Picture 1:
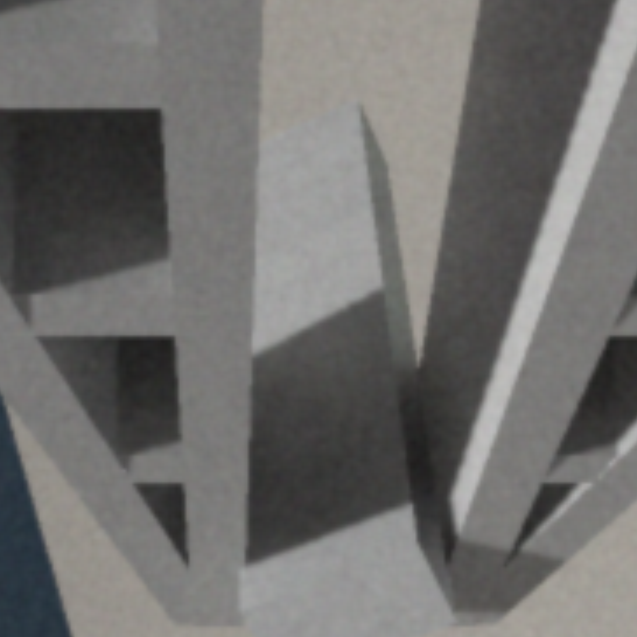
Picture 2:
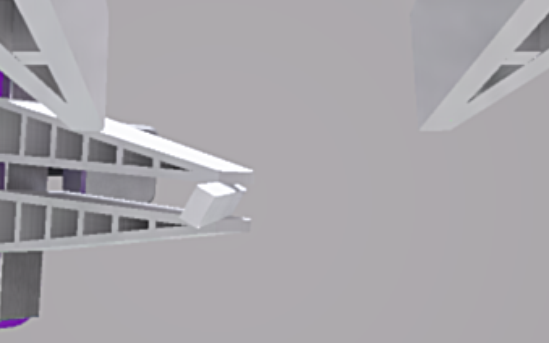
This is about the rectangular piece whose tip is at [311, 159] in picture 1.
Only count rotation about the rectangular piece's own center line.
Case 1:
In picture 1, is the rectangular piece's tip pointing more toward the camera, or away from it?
Away

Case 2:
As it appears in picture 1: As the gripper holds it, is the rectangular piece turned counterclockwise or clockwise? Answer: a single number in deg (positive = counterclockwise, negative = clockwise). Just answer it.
26

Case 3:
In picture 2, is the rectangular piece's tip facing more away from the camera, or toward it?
Toward
